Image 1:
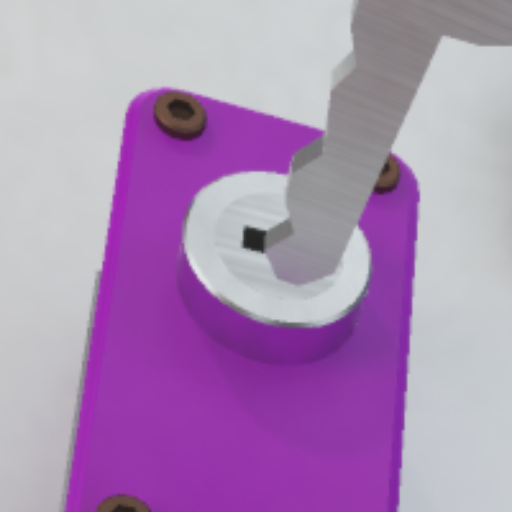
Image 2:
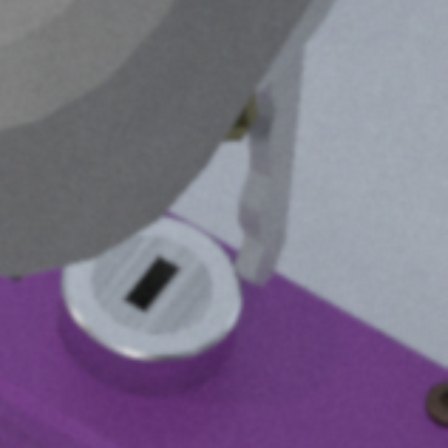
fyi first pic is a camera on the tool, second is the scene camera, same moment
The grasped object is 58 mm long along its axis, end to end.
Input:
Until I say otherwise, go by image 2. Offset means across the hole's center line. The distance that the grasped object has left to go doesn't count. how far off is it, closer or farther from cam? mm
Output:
closer, 4.2 mm
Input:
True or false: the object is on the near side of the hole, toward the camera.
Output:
True
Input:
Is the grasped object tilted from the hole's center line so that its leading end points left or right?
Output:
right
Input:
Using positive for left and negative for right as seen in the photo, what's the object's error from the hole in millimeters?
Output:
-10.6 mm
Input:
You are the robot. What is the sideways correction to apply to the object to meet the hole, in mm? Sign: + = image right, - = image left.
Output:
-10.6 mm
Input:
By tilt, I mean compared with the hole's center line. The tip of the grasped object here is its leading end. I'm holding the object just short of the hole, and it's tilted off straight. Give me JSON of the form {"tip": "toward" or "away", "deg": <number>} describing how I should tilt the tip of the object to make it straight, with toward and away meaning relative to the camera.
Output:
{"tip": "away", "deg": 8.9}
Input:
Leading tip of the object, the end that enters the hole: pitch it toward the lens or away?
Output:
Away
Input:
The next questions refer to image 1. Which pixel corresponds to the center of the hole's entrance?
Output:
[280, 246]
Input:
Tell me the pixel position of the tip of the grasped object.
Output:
[288, 273]
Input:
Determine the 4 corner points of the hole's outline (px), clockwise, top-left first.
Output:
[244, 225], [317, 244], [315, 266], [241, 248]
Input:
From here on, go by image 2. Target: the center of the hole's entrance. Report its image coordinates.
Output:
[151, 284]
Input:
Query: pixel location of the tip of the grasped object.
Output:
[256, 276]
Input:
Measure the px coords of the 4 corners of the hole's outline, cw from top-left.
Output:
[158, 255], [181, 268], [145, 313], [122, 300]
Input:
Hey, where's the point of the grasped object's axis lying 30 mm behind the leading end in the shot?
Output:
[276, 68]
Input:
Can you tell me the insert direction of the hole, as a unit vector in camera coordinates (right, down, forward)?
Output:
[0.05, 0.69, 0.72]
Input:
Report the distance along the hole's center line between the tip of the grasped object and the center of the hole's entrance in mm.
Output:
11.0 mm
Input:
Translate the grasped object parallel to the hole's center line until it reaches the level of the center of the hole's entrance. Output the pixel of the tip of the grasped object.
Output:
[245, 335]
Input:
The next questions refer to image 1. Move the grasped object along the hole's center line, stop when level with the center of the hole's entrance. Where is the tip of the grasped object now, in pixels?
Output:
[272, 337]
